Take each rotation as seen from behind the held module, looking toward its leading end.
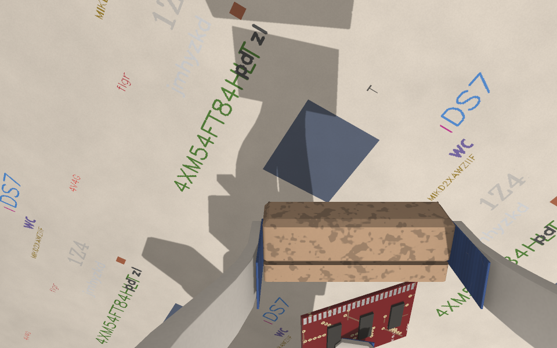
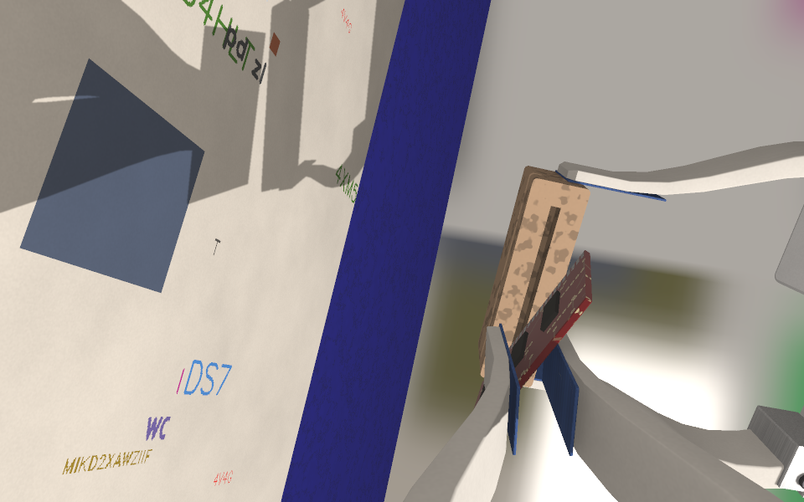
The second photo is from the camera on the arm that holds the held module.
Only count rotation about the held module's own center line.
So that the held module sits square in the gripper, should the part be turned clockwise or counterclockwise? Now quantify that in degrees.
31 deg counterclockwise
